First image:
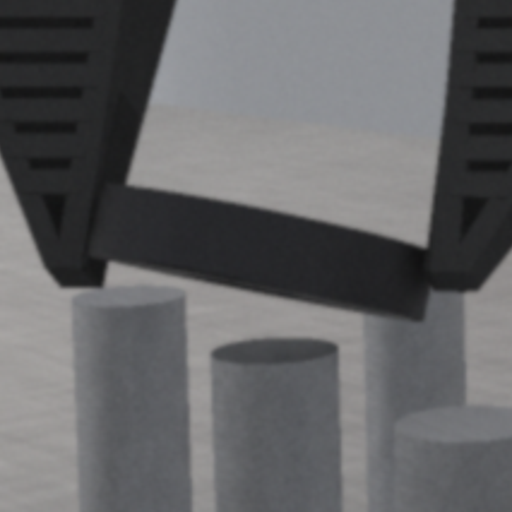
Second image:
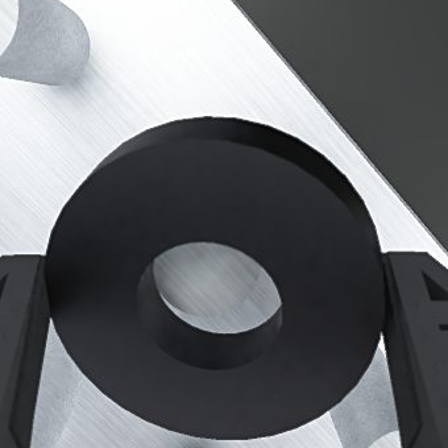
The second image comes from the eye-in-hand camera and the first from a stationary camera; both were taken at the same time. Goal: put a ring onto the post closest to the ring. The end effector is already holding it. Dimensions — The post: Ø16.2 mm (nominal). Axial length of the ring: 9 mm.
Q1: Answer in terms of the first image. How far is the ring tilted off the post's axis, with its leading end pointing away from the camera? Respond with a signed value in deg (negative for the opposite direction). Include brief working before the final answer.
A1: If it were straight, the ring would be seen about 79° from end-on
It's seen about 91° from end-on
Its rear end leans 91 - 79 = 12° further from the camera, so its leading end points nearer to the camera
Answer: -12

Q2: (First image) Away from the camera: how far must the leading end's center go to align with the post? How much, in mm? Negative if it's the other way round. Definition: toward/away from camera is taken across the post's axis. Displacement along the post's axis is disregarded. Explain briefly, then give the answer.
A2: Leading end at (257, 289), post at (274, 350)
Gap along the axis ≈ 7.9 mm
Pushed straight on, it lands at (259, 350)
Its miss has a component of 1.1 px further from the camera
Scale that way ≈ 1.65 px/mm
Offset = 1.1 / 1.65 = 0.7 mm
Answer: -0.7

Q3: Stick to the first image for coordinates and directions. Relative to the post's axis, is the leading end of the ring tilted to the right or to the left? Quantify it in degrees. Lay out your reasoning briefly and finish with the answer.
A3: Leading end at (257, 289)
10 mm back along its center line: (275, 213)
If it were straight, that would be at (255, 212)
The difference has a component of 19.4 px to the right
At about 7.97 px/mm, that's 19.4 / 7.97 = 2.4 mm
Its rear end leans asin(2.4 / 10) = 14° that way, so its leading end points to the left
Answer: Left, 14°
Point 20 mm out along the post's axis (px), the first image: (270, 196)
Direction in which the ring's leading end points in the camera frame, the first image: [-0.19, 0.97, -0.15]
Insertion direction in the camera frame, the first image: [0.01, 0.99, 0.10]
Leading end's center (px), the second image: (219, 276)
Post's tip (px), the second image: (205, 263)
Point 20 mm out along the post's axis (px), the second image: (203, 297)
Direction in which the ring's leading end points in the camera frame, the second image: [0.18, -0.56, 0.81]
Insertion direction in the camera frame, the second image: [0.01, -0.32, 0.95]
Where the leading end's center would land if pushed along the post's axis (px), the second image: (219, 264)
